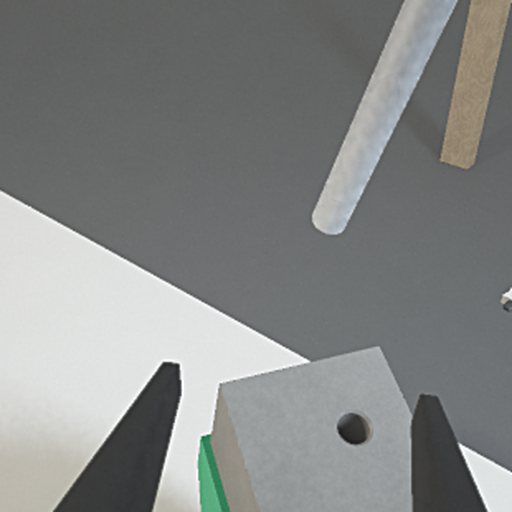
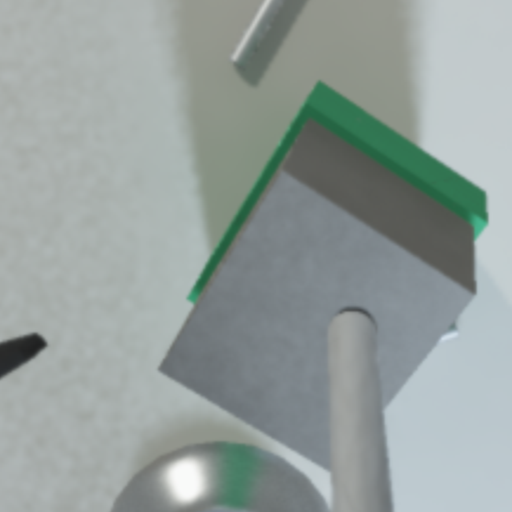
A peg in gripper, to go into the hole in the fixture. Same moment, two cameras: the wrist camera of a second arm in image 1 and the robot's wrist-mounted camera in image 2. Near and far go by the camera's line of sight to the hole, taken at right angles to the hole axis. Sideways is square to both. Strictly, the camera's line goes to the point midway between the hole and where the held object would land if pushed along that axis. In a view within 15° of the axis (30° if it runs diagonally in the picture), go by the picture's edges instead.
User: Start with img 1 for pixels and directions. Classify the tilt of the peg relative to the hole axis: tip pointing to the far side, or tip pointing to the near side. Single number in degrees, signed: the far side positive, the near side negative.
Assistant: -6
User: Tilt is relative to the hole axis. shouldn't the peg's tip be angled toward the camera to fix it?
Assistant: no
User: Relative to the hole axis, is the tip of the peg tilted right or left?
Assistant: Left
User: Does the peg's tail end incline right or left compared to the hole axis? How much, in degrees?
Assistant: 5° right
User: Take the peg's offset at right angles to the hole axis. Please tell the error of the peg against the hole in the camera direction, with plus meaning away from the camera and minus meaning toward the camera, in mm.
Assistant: +12.3 mm
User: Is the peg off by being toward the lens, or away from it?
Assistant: Away from the lens, 12.3 mm.
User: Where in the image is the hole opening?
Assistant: (354, 427)
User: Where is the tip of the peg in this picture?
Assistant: (327, 224)
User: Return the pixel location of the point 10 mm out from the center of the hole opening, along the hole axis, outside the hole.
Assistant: (363, 412)
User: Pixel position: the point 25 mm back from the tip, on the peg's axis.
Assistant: (368, 134)
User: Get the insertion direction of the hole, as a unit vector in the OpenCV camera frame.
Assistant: [-0.12, 0.58, 0.81]
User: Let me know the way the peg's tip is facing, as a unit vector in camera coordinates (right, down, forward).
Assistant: [-0.23, 0.62, 0.75]
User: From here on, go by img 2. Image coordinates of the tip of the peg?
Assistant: (351, 329)
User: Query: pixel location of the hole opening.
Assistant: (353, 327)
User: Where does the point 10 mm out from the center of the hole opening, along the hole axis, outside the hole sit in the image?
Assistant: (348, 347)
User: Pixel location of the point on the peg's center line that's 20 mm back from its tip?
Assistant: (355, 396)
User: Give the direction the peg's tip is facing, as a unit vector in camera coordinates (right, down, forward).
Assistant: [0.00, -0.54, 0.84]
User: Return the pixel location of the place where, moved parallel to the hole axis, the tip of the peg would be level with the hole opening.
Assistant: (378, 209)
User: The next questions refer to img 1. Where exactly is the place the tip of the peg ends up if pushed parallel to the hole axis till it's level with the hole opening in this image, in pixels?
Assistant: (286, 354)
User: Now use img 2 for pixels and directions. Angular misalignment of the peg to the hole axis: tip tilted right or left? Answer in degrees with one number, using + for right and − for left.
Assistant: -8
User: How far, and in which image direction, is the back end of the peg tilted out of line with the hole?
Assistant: 8° to the right
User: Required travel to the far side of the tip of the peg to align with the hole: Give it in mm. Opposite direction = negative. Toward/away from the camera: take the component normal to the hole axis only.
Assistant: 28.5
